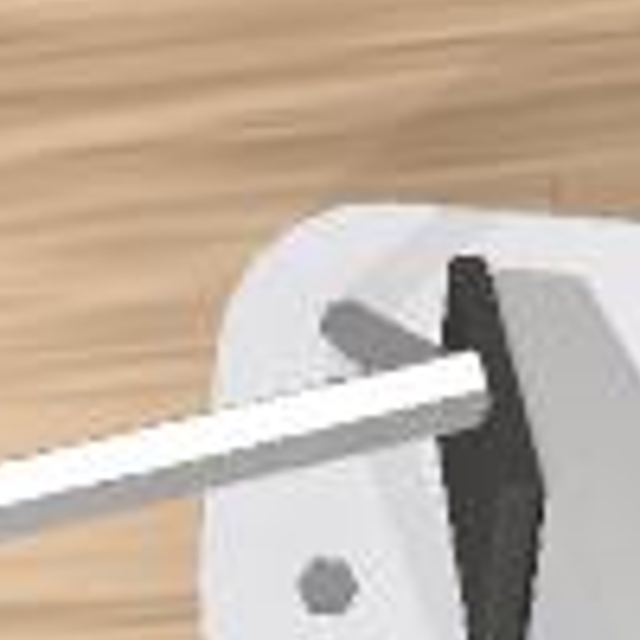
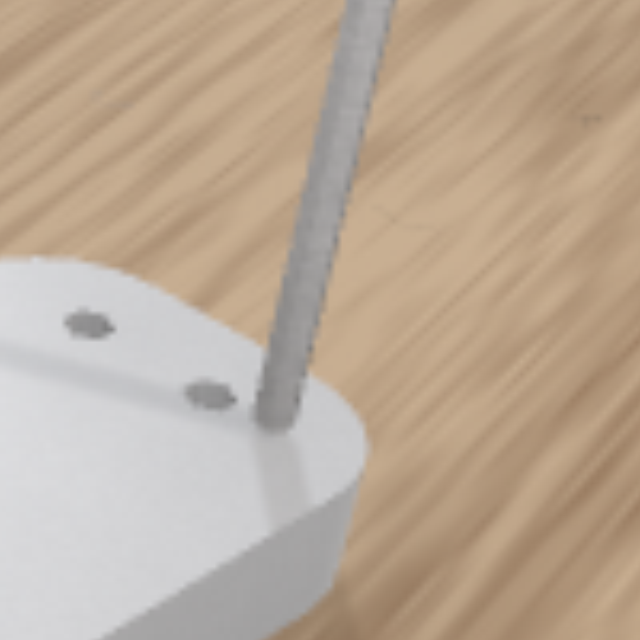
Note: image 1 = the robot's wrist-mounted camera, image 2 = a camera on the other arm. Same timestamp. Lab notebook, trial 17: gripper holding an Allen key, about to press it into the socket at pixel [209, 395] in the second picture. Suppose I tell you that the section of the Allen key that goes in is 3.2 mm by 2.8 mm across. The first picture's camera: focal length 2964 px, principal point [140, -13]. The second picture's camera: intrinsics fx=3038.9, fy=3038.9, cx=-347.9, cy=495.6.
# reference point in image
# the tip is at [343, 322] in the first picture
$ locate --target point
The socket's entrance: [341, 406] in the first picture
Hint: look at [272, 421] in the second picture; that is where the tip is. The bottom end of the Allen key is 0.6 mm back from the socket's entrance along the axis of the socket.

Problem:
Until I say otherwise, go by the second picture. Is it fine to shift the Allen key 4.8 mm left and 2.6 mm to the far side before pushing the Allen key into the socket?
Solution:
No. Swing the Allen key's tail end 3° to the far side, pivoting on its tip. Twist it 18° clockwise, as seen from its tail end. Then make that move, and slide it straight in.
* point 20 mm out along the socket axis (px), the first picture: [341, 438]
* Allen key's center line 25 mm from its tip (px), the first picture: [366, 339]
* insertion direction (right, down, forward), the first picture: [0.07, 0.05, 1.00]
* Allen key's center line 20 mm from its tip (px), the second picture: [327, 188]
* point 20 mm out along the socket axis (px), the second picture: [261, 156]
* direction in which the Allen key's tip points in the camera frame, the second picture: [-0.05, 0.77, 0.64]
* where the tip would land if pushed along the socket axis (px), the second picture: [271, 428]
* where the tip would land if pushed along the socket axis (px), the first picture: [343, 322]
